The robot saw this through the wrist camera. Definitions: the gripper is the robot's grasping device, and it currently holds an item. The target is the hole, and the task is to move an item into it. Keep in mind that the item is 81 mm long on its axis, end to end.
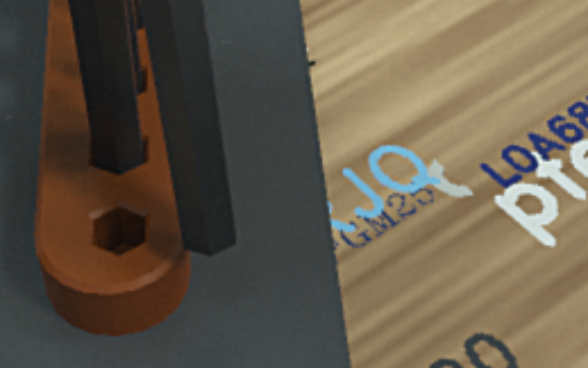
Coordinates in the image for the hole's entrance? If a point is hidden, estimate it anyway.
x=118, y=227
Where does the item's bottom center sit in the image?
x=210, y=239
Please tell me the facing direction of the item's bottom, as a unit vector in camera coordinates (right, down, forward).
[0.15, 0.81, 0.57]
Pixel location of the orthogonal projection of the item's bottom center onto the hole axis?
x=115, y=207
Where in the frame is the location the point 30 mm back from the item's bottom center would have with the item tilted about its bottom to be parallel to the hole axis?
x=201, y=97
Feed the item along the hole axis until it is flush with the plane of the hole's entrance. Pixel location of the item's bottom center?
x=211, y=259
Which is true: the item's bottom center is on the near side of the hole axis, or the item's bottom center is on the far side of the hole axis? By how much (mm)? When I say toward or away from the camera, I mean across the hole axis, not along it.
near side, 7.7 mm
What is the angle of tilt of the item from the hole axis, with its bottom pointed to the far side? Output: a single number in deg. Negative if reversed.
-15
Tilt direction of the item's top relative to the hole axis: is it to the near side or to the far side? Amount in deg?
far side, 15°
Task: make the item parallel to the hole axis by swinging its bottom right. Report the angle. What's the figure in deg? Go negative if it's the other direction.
-4
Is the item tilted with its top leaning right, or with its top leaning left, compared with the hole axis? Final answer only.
left
